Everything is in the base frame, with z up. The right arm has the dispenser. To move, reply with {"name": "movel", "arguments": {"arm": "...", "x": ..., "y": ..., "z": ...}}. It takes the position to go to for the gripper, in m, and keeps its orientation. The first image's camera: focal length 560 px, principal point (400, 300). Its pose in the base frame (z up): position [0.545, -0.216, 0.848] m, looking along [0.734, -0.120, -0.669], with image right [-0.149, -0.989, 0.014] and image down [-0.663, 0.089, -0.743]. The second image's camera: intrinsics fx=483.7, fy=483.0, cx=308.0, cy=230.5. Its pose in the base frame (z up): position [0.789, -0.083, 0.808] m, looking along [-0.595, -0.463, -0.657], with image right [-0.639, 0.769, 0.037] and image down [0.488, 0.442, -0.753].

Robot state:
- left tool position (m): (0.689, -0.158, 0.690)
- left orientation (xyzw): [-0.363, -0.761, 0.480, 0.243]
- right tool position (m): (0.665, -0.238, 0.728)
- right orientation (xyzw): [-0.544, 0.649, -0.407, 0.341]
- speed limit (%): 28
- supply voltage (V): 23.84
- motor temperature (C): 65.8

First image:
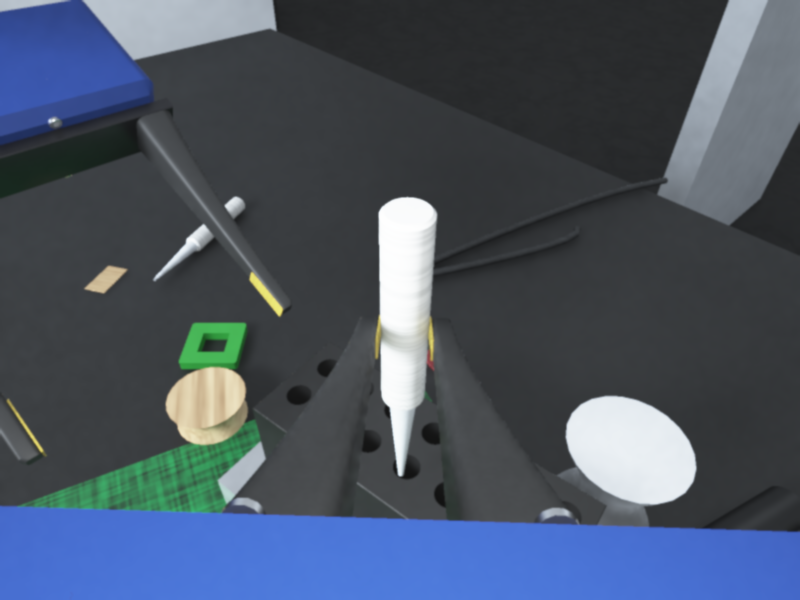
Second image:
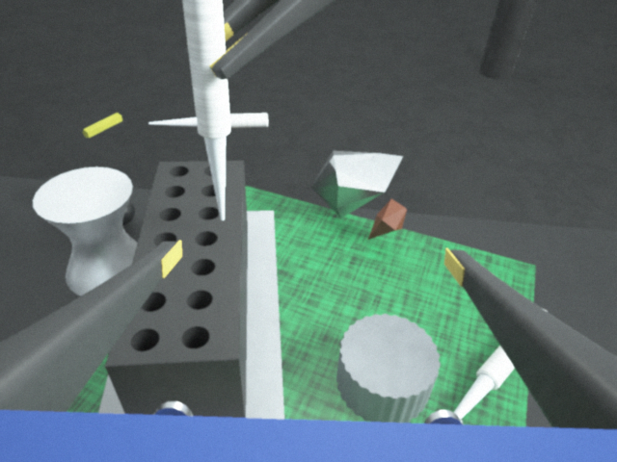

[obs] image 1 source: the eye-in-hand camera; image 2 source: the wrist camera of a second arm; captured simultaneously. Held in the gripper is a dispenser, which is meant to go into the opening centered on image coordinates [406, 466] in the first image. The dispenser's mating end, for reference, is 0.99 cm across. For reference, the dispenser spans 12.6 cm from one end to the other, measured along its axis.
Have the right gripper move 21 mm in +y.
{"name": "movel", "arguments": {"arm": "right", "x": 0.665, "y": -0.217, "z": 0.728}}
